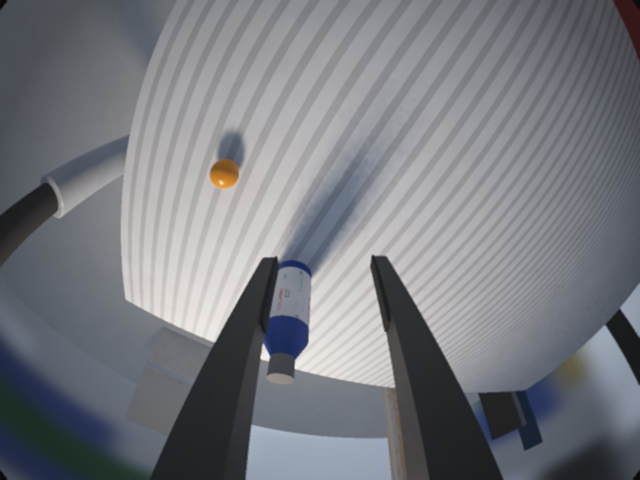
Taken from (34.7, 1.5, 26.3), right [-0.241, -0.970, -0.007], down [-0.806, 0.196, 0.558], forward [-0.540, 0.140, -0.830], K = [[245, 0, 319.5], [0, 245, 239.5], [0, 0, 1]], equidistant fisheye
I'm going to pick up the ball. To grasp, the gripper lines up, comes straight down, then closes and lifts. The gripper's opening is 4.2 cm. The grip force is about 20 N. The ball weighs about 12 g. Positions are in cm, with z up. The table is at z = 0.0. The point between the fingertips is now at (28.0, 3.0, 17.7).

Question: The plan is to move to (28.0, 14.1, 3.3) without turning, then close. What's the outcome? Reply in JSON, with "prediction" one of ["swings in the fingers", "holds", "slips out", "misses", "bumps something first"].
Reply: {"prediction": "misses"}

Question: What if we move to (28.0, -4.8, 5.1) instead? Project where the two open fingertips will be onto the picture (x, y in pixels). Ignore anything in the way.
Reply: (384, 155) and (427, 157)

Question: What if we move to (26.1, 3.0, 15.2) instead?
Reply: (295, 258) and (367, 257)

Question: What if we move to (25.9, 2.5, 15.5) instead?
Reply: (303, 263) and (376, 262)

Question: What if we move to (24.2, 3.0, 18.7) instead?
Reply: (300, 326) and (380, 324)

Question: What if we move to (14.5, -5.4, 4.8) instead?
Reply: (400, 265) and (432, 263)

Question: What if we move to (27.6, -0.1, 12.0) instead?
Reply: (339, 200) and (402, 201)

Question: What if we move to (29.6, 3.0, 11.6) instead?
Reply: (284, 181) and (350, 180)

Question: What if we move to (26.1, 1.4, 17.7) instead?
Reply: (321, 284) and (404, 281)
